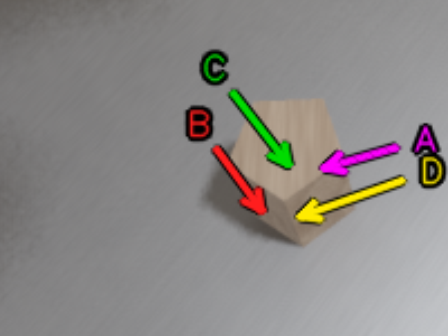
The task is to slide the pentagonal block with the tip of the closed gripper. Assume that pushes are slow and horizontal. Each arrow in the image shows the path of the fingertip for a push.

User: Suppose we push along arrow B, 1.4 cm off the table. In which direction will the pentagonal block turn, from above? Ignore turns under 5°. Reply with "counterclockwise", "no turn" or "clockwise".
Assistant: counterclockwise

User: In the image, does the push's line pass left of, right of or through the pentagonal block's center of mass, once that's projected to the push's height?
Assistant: Left of it

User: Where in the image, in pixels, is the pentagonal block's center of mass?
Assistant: (296, 171)

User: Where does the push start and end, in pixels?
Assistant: From (216, 149) to (261, 210)
